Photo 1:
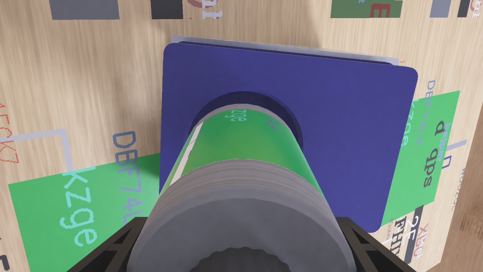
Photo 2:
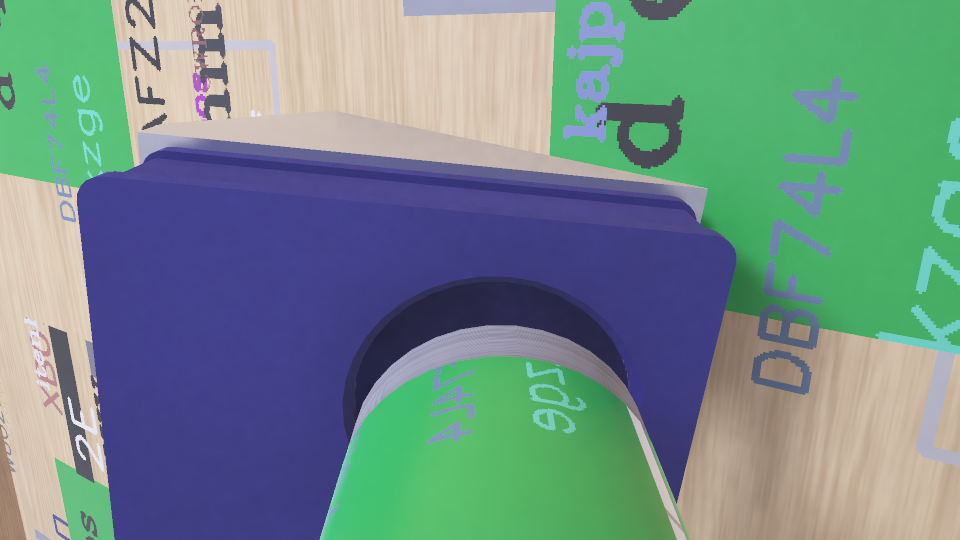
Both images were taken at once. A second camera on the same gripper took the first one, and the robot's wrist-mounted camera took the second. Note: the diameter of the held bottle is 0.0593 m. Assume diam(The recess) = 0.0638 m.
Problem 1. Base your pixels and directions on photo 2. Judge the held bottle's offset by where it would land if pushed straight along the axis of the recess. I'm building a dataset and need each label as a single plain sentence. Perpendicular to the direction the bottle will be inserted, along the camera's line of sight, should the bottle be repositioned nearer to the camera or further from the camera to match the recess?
It should be repositioned further from the camera.
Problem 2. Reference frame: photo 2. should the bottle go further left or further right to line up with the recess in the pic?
further left
